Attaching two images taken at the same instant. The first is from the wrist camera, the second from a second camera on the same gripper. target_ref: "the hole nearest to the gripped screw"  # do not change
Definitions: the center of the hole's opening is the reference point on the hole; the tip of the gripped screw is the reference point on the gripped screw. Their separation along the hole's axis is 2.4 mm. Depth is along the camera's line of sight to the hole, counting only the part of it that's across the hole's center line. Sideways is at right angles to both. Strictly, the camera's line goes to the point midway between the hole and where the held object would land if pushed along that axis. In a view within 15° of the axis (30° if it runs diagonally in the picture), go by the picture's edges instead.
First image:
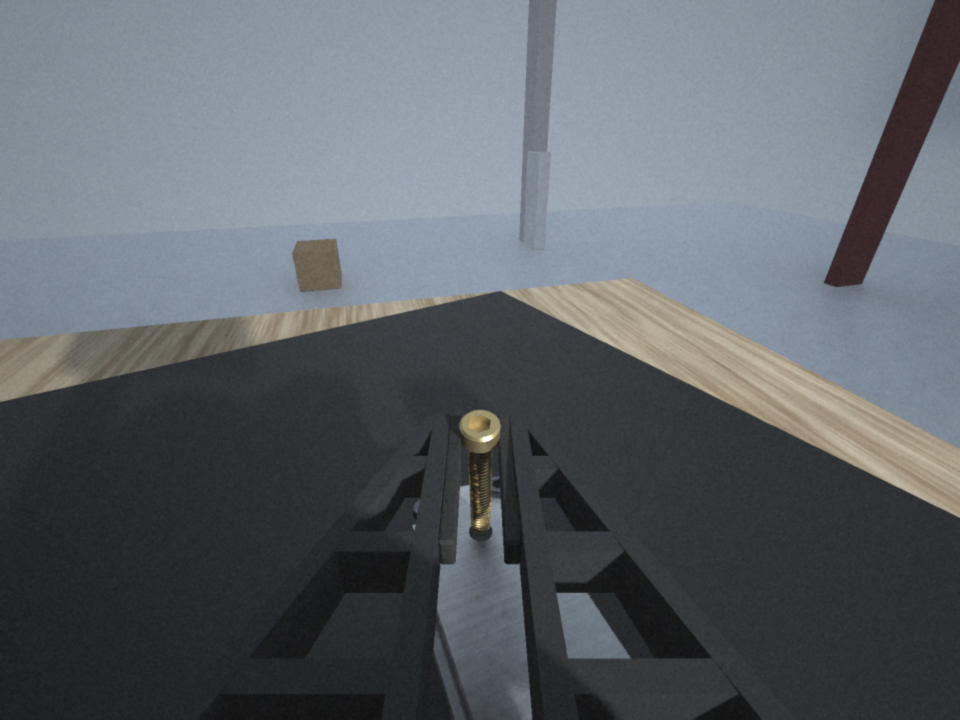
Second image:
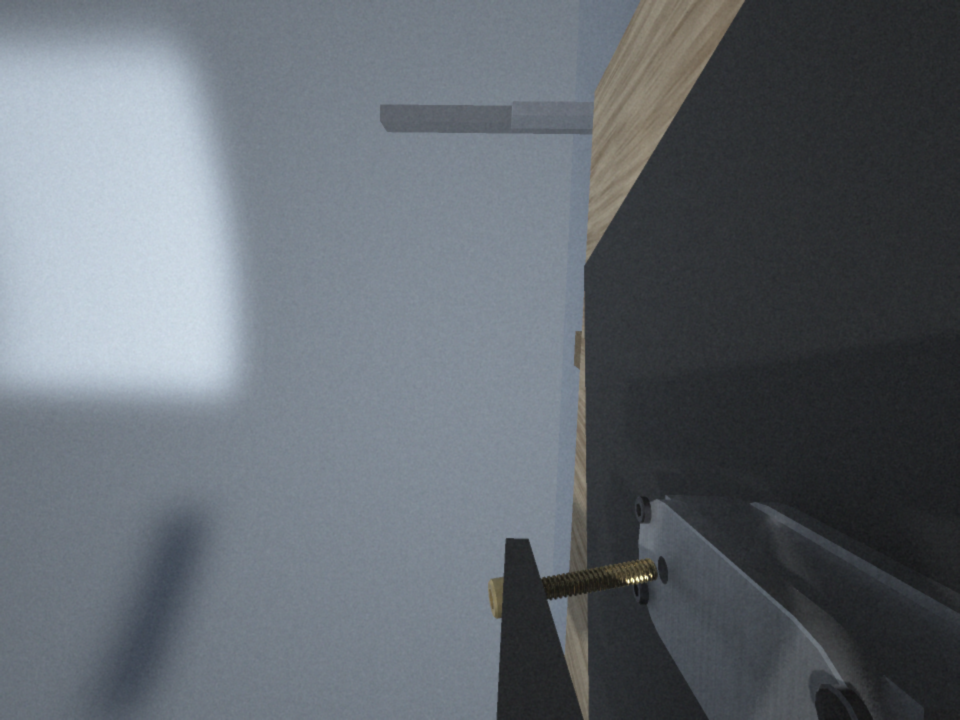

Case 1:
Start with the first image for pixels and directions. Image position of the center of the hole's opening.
(480, 531)
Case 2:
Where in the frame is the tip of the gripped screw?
(480, 524)
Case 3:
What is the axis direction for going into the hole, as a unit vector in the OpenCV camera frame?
[0.00, 0.88, 0.48]
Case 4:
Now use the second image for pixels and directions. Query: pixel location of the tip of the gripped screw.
(652, 569)
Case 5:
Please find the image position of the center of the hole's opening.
(662, 570)
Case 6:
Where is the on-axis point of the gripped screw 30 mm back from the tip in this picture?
(529, 591)
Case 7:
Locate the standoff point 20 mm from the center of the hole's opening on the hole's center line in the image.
(576, 567)
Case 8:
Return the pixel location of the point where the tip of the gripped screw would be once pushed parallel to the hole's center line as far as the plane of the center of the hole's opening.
(662, 569)
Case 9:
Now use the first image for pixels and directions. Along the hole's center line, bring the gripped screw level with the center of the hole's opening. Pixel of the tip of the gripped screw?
(480, 530)
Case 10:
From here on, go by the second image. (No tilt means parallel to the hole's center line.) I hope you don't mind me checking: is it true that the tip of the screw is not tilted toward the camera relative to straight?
Yes
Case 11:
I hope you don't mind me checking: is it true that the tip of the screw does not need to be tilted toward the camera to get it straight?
No
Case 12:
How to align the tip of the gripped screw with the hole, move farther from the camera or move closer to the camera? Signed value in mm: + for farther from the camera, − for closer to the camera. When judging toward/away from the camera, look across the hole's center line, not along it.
-0.1
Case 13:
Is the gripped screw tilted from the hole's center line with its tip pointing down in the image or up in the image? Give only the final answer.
up
